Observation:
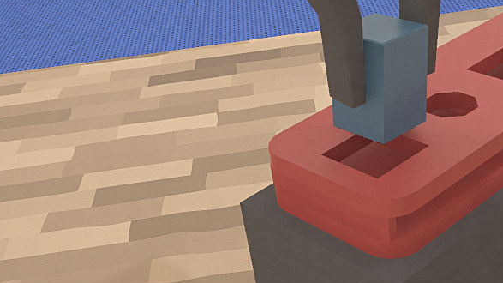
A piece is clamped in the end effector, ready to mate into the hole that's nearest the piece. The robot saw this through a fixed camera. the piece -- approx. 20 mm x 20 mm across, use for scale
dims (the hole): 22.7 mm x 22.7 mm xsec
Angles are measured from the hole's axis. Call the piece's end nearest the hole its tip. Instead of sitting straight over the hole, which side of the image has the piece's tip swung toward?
Left
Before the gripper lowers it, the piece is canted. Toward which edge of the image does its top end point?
Right
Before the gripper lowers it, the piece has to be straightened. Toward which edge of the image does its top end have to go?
Left
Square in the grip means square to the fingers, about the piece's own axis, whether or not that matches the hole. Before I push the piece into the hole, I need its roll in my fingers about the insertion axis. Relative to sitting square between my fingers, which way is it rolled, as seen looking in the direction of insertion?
Counterclockwise
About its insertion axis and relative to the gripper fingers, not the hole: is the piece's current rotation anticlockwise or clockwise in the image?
anticlockwise
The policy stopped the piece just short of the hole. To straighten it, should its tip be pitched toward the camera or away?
Its tip should be pitched away from the camera.
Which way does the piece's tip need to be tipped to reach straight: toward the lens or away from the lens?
Away from the lens, by 3°.
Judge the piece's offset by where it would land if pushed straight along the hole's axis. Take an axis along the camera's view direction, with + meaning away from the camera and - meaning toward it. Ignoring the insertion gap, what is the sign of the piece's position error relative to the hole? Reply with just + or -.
+
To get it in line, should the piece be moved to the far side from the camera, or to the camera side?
To the camera side, 9 mm.
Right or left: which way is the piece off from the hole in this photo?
It's off to the right.
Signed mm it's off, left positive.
-2 mm
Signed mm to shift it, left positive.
2 mm
